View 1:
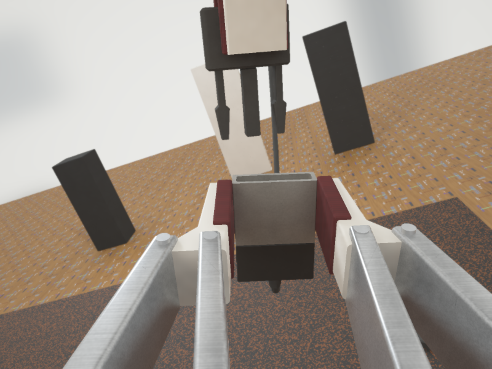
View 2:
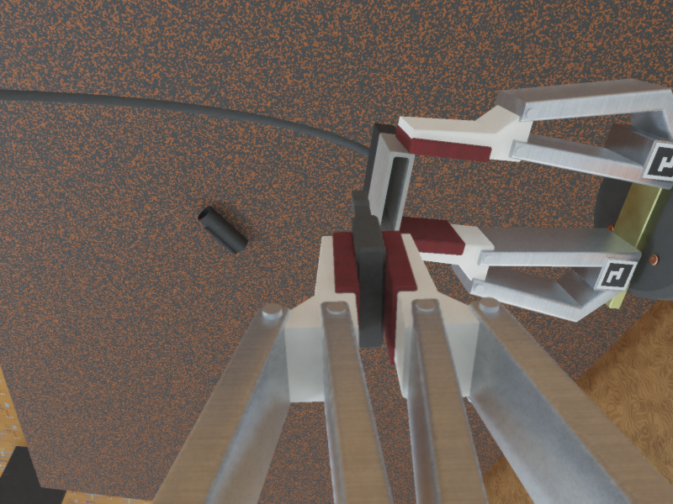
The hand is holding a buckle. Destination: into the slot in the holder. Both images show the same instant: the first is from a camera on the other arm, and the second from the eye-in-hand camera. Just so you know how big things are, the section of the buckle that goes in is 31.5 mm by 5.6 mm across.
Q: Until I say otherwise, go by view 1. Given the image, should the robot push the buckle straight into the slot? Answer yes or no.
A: No. Swing the buckle's rear end 2 degrees right, pivoting on its leading end. Turn it 9 degrees clockwise, as seen from its rear end. Shift the buckle 9.0 mm right and 14.3 mm towards the camera. Then push it straight in.
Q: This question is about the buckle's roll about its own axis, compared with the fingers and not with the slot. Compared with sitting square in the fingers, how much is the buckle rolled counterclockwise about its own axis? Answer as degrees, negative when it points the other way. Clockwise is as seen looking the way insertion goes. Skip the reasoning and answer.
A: 0
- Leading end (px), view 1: x=252, y=135
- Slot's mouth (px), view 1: x=273, y=177
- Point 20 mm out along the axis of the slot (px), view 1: x=273, y=132
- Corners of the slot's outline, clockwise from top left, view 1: x=236, y=176, x=310, y=173, x=312, y=178, x=236, y=181
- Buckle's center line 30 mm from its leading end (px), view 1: x=248, y=65
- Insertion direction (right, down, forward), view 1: [0.03, 0.92, 0.39]
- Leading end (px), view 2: x=358, y=225
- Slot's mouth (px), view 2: x=394, y=195
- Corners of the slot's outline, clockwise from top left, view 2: x=393, y=156, x=410, y=158, x=394, y=232, x=379, y=231
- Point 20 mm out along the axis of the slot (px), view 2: x=402, y=214
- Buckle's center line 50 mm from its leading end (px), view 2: x=369, y=296
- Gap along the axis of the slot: 15.0 mm
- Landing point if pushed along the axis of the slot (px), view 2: x=355, y=210
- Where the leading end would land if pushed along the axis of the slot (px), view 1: x=253, y=166
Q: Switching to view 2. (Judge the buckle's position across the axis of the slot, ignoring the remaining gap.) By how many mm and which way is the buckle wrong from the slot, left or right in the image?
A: 16.8 mm left
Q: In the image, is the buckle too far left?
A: Yes
